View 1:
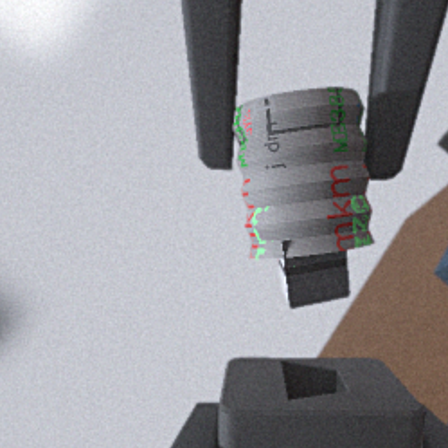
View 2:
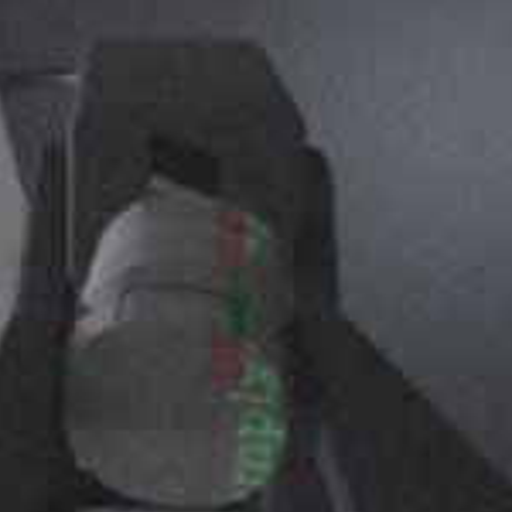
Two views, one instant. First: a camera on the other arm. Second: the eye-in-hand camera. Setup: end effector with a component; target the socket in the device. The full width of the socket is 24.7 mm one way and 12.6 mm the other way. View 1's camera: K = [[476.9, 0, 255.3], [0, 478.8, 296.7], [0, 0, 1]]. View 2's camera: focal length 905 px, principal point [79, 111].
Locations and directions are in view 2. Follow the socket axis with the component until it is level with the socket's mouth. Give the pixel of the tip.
[184, 199]
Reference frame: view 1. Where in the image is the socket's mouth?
[313, 378]
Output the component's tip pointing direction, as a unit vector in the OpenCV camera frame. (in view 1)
[0.12, 0.98, 0.17]
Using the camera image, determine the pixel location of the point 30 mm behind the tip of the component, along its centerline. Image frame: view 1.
[299, 144]
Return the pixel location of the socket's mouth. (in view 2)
[186, 200]
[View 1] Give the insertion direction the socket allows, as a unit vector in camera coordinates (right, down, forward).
[-0.01, 0.99, 0.17]
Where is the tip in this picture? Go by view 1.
[314, 295]
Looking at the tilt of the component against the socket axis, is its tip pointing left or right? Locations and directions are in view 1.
Right
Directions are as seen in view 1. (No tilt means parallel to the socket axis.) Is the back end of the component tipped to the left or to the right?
left
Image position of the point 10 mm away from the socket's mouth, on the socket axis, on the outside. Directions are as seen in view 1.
[314, 332]
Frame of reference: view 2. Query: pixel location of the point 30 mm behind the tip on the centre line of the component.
[177, 375]
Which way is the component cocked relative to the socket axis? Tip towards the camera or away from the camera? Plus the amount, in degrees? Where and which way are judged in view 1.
Away, 1°
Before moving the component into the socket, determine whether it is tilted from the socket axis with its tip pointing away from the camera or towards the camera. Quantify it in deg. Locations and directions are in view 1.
Away, 1°
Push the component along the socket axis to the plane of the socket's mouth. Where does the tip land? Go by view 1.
[312, 377]
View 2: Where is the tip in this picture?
[192, 250]
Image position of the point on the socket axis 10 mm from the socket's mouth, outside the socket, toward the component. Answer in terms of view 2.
[190, 228]
